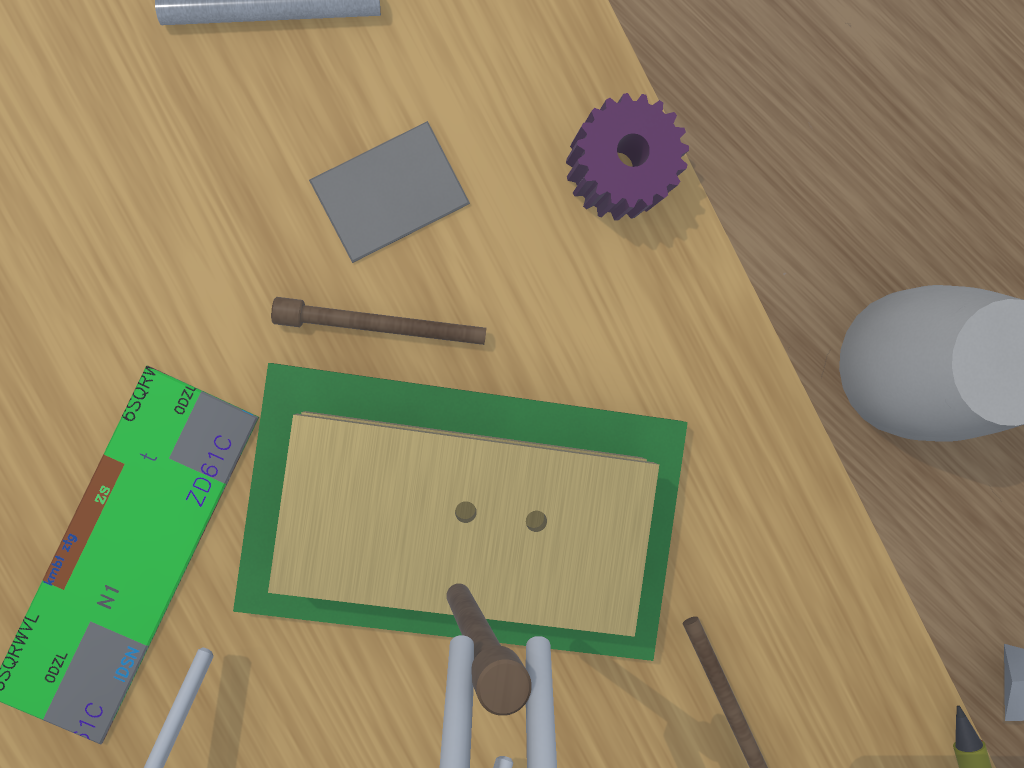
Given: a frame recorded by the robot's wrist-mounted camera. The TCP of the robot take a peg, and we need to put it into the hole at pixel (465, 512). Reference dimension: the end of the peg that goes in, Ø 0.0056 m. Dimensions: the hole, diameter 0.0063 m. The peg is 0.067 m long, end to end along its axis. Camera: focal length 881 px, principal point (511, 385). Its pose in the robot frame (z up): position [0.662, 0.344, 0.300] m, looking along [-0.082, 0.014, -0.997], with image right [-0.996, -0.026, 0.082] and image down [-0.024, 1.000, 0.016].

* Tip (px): (458, 595)
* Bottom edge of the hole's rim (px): (465, 522)
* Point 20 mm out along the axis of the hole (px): (468, 524)
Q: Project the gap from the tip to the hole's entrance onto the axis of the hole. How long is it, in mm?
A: Hard to tell from nearly end-on: probably 50 to 77 mm. A look from the side would help.
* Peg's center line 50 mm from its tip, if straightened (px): (464, 668)
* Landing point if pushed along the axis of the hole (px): (454, 548)
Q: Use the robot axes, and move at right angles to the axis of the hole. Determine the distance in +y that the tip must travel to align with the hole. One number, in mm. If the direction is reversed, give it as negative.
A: -10.6
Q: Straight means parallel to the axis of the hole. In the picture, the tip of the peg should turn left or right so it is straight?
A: right
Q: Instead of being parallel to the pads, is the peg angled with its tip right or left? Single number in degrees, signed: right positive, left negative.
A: -9
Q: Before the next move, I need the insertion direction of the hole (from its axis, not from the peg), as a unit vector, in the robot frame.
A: [0.00, 0.00, -1.00]
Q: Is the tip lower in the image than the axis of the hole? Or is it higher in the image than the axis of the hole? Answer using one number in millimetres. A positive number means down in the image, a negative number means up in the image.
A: 10.6
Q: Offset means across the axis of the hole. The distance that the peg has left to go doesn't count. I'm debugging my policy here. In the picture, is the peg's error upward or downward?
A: Downward
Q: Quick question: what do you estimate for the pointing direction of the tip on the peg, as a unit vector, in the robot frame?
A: [0.08, 0.04, -1.00]
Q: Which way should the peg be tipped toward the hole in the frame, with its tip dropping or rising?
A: rising
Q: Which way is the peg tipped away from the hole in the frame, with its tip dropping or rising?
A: dropping
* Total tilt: 5°
